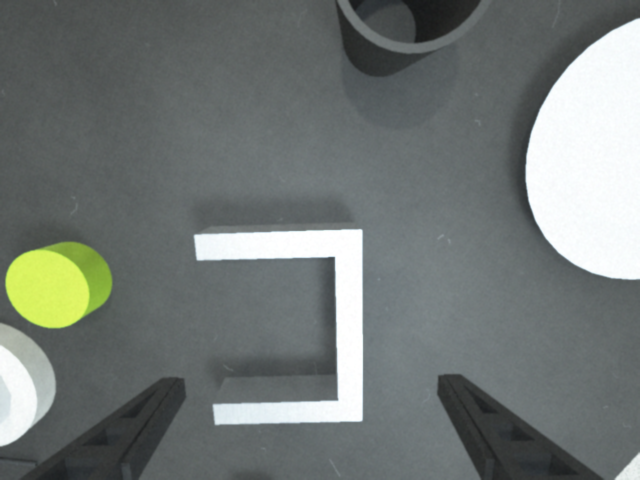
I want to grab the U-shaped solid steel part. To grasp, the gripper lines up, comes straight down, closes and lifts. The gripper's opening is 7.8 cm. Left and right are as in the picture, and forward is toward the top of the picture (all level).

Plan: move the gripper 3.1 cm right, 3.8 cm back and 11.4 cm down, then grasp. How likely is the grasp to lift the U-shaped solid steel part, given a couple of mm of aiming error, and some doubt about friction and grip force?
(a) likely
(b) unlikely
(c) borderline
c
